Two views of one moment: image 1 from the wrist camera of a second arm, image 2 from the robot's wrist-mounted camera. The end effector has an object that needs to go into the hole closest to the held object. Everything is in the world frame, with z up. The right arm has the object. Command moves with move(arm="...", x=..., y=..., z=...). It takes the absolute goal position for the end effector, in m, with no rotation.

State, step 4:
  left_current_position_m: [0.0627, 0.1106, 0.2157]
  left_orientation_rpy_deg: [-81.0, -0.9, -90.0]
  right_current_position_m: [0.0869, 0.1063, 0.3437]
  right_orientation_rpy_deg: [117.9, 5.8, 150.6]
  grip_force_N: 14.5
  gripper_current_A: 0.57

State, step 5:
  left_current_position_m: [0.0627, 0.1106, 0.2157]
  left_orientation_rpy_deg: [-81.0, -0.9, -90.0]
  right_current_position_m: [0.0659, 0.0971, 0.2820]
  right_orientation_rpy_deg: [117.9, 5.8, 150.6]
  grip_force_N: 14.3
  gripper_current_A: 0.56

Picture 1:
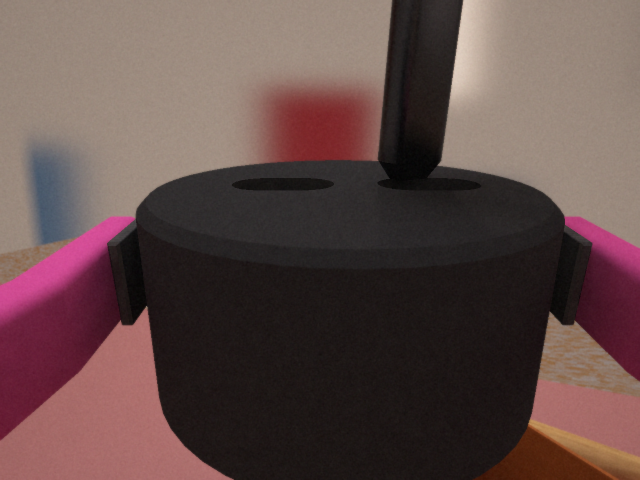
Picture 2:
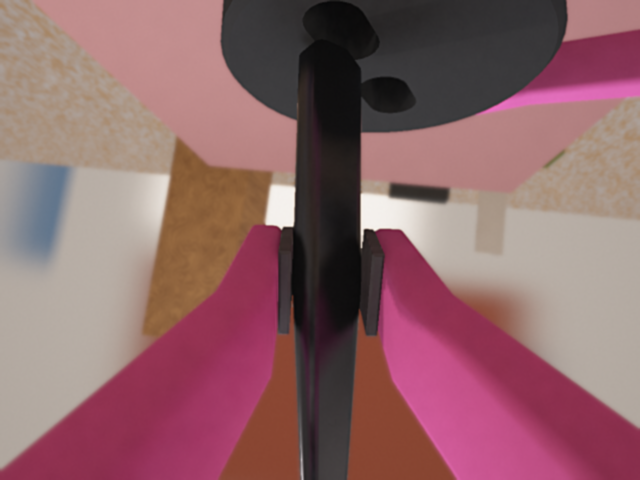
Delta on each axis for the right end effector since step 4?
[-0.0210, -0.0092, -0.0617]

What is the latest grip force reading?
14.3 N
